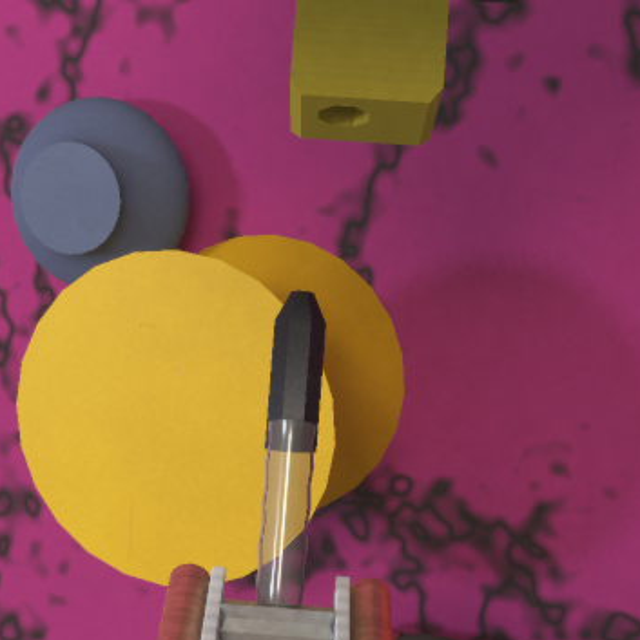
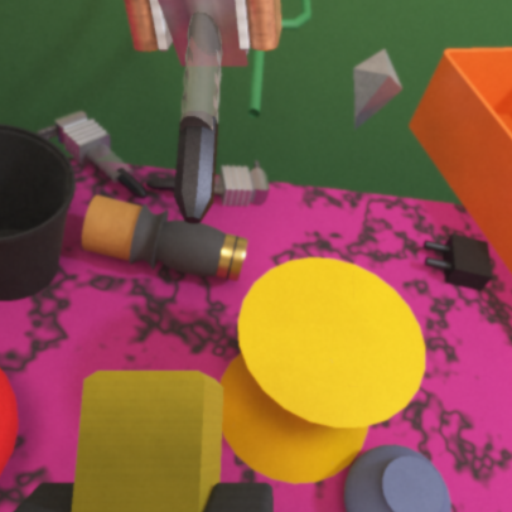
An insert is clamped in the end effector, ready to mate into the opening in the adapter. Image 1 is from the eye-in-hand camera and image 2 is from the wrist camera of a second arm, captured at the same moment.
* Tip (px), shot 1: x=302, y=292
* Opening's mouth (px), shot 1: x=343, y=116
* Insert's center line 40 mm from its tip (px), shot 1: x=276, y=630
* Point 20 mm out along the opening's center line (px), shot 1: x=332, y=272
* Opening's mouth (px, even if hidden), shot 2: x=172, y=374
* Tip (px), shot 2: x=192, y=220
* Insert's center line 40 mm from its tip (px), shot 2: x=207, y=21
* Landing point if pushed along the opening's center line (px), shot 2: x=184, y=370
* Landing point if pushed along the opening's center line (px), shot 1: x=317, y=94
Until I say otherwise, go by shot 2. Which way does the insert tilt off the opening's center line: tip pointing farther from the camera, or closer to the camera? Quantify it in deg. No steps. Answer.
Closer, 4°
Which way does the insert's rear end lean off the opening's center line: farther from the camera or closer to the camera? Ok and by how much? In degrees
Farther, 4°
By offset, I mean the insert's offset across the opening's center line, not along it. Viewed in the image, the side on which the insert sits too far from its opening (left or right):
Right
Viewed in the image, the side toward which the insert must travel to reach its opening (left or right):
Left
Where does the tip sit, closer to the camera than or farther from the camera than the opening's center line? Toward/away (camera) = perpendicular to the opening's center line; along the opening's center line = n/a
Closer
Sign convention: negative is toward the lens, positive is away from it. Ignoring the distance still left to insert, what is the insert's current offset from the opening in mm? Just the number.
-6.8
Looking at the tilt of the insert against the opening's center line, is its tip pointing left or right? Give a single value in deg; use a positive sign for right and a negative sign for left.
-1
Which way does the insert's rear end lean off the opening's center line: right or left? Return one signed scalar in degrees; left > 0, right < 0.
-1
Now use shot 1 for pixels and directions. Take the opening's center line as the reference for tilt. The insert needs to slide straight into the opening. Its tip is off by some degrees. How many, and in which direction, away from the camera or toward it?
4 degrees, toward the camera.
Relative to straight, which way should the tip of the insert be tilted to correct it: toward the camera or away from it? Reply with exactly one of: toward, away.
away
